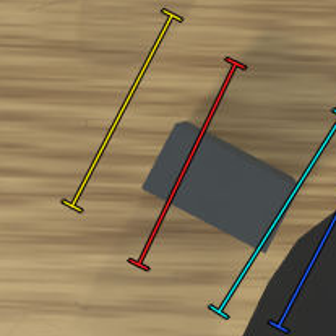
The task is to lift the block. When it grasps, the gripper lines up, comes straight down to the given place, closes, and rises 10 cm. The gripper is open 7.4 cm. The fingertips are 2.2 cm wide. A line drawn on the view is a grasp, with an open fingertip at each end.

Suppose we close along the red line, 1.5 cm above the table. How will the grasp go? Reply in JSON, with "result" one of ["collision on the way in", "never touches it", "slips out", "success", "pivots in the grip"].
{"result": "success"}
